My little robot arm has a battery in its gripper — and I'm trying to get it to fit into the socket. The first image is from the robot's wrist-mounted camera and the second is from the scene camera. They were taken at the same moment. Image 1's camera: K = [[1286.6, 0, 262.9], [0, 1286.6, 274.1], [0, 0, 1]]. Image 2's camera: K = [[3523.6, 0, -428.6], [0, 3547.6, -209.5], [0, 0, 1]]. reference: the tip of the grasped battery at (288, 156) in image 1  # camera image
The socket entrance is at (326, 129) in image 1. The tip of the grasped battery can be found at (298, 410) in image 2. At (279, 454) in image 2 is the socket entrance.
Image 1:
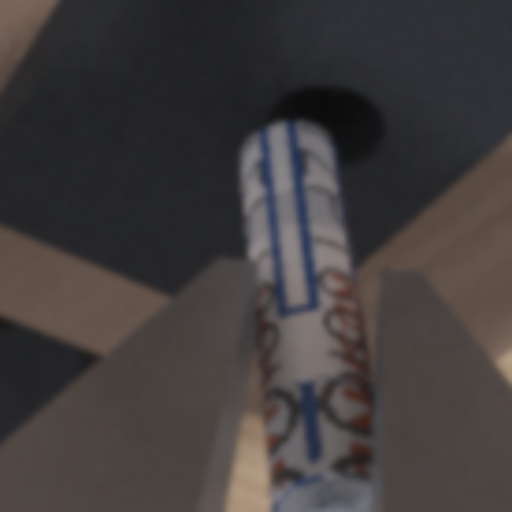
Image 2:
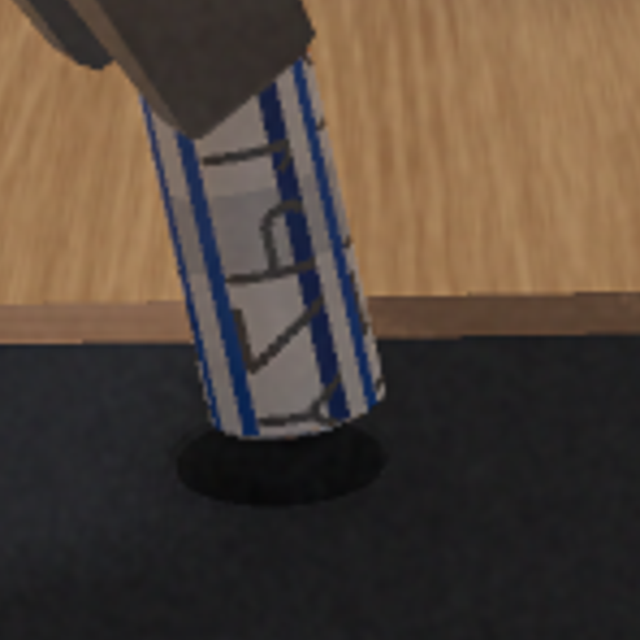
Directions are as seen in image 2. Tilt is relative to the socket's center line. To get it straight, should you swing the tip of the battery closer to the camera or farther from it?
farther
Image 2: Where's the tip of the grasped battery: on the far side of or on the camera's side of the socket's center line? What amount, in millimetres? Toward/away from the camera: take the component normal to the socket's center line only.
4 mm to the camera's side
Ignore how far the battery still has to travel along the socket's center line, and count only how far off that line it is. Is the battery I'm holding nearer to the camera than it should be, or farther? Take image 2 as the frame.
It's nearer than it should be.
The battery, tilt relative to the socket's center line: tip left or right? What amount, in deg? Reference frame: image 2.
7° right
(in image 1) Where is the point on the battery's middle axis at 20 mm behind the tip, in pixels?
(305, 296)
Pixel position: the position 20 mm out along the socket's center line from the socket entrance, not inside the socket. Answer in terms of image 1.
(314, 271)
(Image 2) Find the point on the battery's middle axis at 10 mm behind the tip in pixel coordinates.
(263, 250)
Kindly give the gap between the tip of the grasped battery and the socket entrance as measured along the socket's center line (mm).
5
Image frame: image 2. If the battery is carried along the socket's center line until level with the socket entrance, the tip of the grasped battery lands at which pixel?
(305, 480)
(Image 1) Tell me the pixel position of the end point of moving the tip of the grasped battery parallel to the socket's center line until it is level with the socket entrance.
(292, 125)
